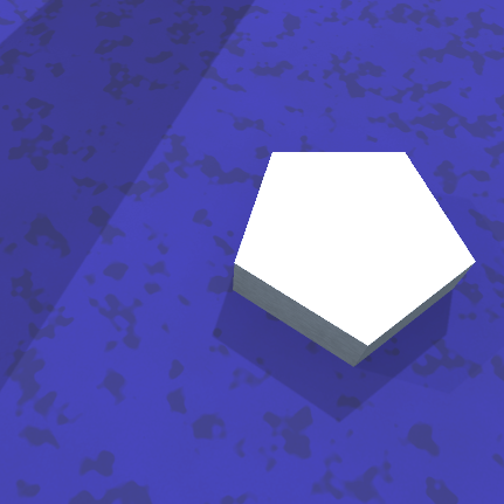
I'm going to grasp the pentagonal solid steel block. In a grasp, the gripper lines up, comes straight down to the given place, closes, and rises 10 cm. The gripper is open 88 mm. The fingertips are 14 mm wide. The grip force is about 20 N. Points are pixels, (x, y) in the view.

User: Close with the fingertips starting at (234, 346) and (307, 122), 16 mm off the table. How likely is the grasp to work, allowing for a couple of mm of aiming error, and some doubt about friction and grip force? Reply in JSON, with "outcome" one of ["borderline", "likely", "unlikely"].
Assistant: {"outcome": "borderline"}
